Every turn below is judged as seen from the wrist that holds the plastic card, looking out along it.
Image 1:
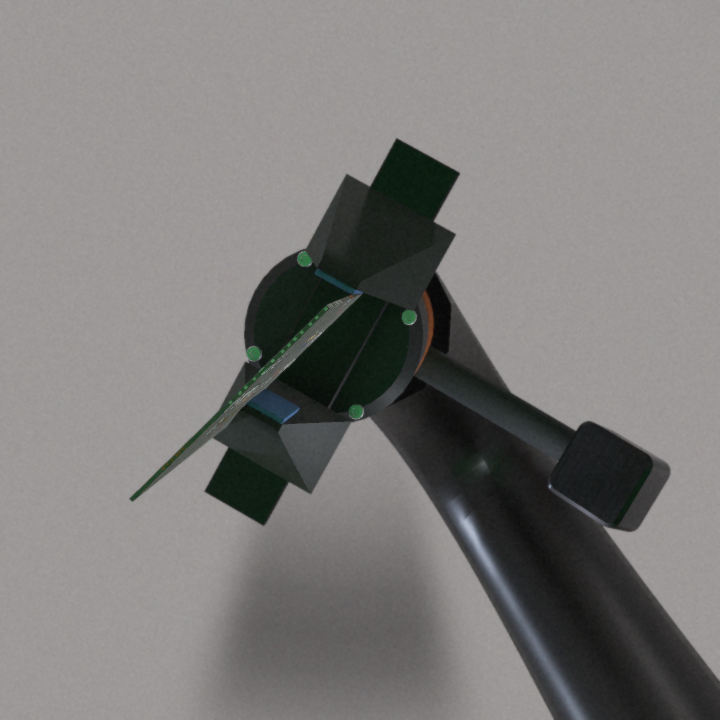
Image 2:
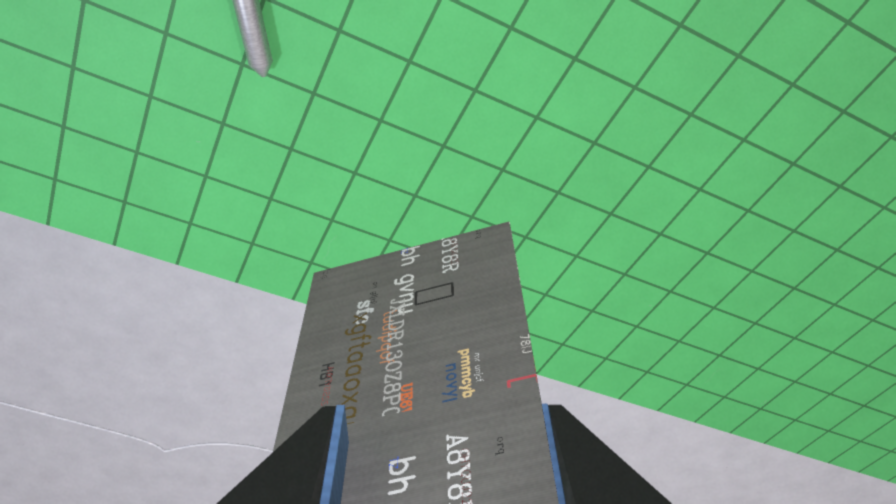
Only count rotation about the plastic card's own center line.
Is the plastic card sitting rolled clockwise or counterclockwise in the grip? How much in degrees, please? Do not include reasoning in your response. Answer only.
Counterclockwise, 17°
